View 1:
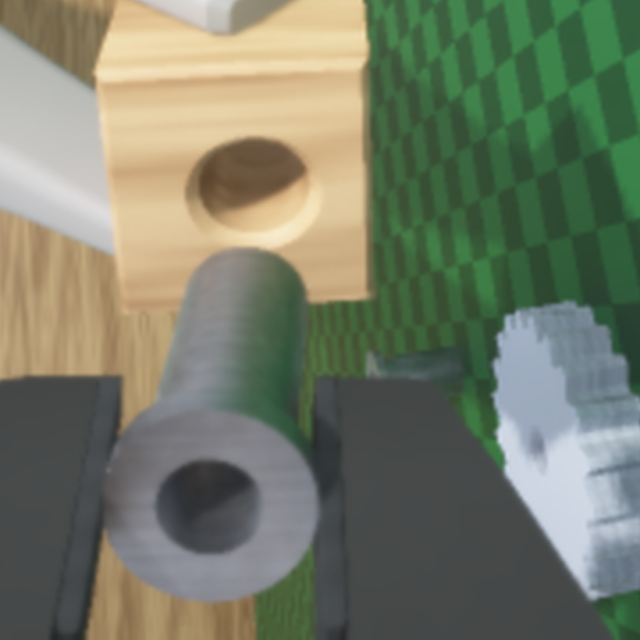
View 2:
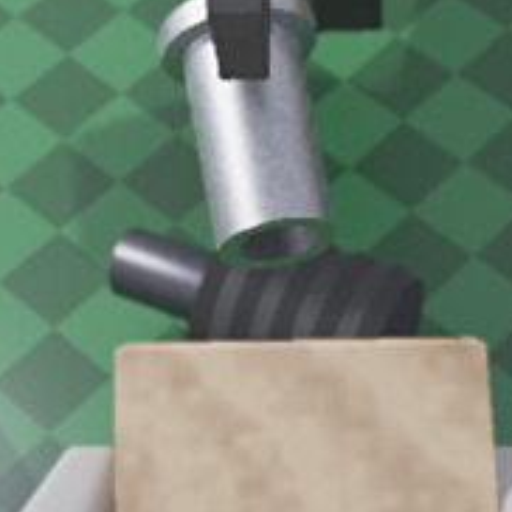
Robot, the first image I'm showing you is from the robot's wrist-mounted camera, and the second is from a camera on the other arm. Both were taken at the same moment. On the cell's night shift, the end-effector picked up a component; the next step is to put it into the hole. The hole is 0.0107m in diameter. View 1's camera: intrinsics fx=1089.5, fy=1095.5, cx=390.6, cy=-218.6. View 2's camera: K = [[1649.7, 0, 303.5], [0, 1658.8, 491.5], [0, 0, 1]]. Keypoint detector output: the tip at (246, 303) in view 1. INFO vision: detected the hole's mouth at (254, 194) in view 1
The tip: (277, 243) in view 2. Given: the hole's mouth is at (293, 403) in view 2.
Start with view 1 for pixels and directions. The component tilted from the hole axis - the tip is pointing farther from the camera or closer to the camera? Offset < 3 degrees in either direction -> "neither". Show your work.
If it were straight, the component would be seen about 43° from end-on
It's seen about 35° from end-on
Its back end leans 43 - 35 = 8° closer to the camera, so its tip points farther from the camera
Answer: farther

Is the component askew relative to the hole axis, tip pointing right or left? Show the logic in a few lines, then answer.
Tip at (246, 303)
20 mm back along its center line: (210, 502)
If it were straight, that would be at (228, 538)
The difference has a component of 20.9 px left
At about 15.61 px/mm, that's 20.9 / 15.61 = 1.3 mm
Its back end leans asin(1.3 / 20) = 4° that way, so its tip points right
Answer: right

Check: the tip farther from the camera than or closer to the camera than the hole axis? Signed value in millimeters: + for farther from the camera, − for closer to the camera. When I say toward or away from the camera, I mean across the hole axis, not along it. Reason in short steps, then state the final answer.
View 1: tip at (246, 303), hole at (254, 194)
View 2: tip at (277, 243), hole at (293, 403)
Let g be the gap along the axis, d the offset away from view 1's camera, and s the offset to the right in view 1
s ≈ 0.0 mm
In view 1 it looks 8.4 mm out along the axis: 0.62 g + 0.78 d = 8.4
In view 2 it looks 13.5 mm out along the axis: 0.94 g + 0.02 d - 0.35 s = 13.5
Solving: g = 14.4 mm, d = -0.7 mm
Answer: -0.7
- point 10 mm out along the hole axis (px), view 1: (248, 271)
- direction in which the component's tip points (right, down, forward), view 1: [-0.02, -0.16, 0.99]
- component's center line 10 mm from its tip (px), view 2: (256, 137)
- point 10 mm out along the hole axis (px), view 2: (289, 291)
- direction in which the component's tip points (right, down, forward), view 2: [0.18, 0.95, -0.24]
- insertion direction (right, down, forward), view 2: [0.04, 0.95, -0.30]
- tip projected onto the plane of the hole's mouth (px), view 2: (283, 403)
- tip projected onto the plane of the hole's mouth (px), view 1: (254, 187)

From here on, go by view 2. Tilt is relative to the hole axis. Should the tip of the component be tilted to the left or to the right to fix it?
The tip should be tilted to the left.
